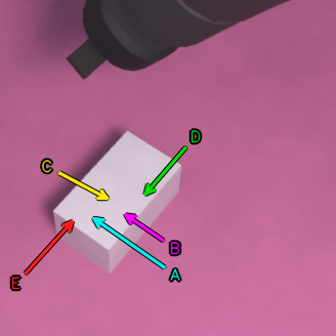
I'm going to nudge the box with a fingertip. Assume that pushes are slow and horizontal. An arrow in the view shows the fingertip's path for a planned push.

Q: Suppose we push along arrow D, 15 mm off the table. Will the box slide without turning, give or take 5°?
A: No
